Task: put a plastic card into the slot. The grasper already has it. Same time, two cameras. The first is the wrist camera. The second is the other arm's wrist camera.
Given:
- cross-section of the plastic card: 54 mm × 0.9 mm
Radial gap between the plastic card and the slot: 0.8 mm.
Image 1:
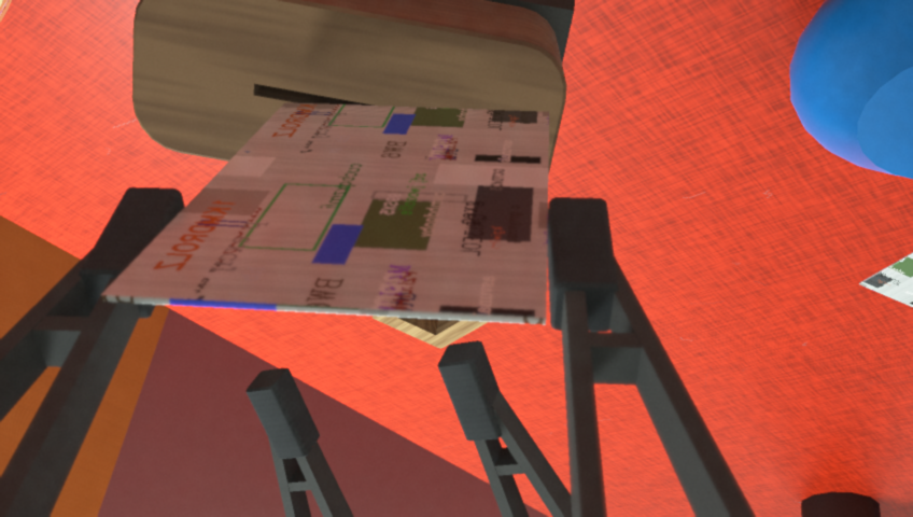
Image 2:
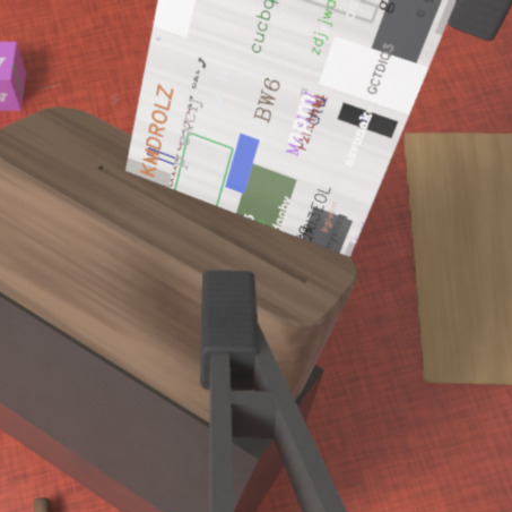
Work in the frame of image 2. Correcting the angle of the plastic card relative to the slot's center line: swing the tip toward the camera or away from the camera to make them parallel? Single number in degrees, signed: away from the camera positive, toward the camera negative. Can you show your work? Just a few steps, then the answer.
If it were straight, the plastic card would be seen about 59° from end-on
It's seen about 60° from end-on
Its tail end leans 60 - 59 = 1° away from the camera, so its tip points toward the camera
Answer: 1
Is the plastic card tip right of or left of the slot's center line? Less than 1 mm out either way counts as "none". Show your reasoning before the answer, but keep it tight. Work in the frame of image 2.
Tip at (235, 212), slot at (199, 221)
Gap along the axis ≈ 4.4 mm
Pushed straight in, it lands at (229, 228)
Its miss has a component of 30.6 px right
Scale that way ≈ 4.43 px/mm
Offset = 30.6 / 4.43 = 6.9 mm
Answer: Right
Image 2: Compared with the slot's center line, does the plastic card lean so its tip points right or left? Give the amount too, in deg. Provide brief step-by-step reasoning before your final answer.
Tip at (235, 212)
30 mm back along its center line: (272, 86)
If it were straight, that would be at (279, 89)
The difference has a component of 6.8 px left
At about 4.99 px/mm, that's 6.8 / 4.99 = 1.4 mm
Its tail end leans asin(1.4 / 30) = 3° that way, so its tip points right
Answer: 3 degrees right
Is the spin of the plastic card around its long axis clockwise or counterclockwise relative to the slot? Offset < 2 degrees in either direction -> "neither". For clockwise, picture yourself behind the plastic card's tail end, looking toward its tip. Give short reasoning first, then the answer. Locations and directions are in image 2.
Across its tip, its midline runs from (131, 172) to (344, 254)
Matched to the slot, that would run from (140, 166) to (338, 262)
So it's rolled about 9° counterclockwise
Answer: Counterclockwise
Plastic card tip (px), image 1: (415, 109)
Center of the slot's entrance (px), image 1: (386, 113)
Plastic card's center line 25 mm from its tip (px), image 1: (396, 148)
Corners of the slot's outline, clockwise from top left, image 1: (254, 83), (518, 131), (515, 142), (253, 95)
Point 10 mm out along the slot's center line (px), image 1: (380, 128)
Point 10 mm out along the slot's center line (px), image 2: (211, 184)
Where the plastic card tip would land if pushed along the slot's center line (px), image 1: (417, 102)
